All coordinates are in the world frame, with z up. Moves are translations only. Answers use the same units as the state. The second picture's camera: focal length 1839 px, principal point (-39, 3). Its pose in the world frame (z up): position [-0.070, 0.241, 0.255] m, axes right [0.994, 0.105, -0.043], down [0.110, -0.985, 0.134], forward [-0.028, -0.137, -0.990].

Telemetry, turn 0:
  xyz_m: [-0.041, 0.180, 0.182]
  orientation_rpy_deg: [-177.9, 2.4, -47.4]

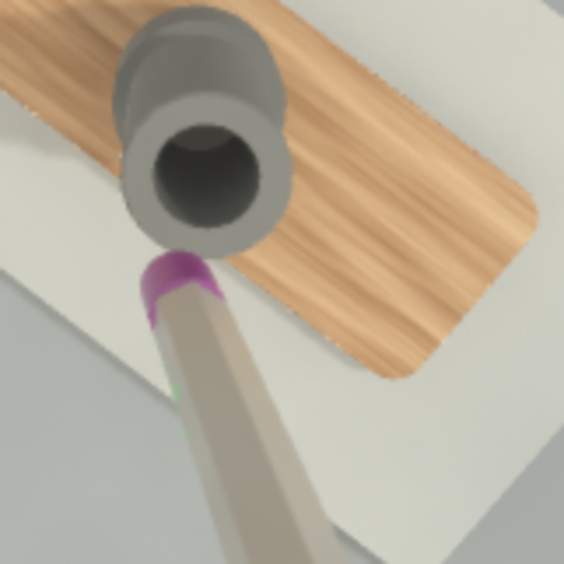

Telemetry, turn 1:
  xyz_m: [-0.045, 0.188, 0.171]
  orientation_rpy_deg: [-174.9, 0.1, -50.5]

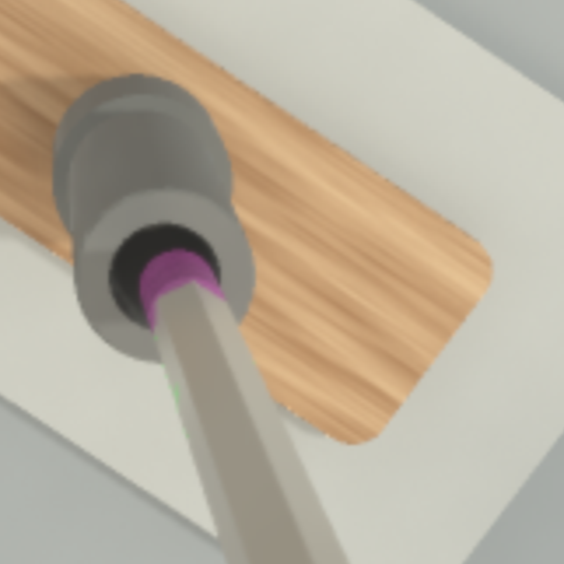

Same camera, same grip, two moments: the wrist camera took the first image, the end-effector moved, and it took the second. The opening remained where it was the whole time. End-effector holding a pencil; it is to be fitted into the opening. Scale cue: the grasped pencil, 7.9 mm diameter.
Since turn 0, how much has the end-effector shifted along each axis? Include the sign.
[-0.004, 0.008, -0.011]
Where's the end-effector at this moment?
[-0.045, 0.188, 0.171]
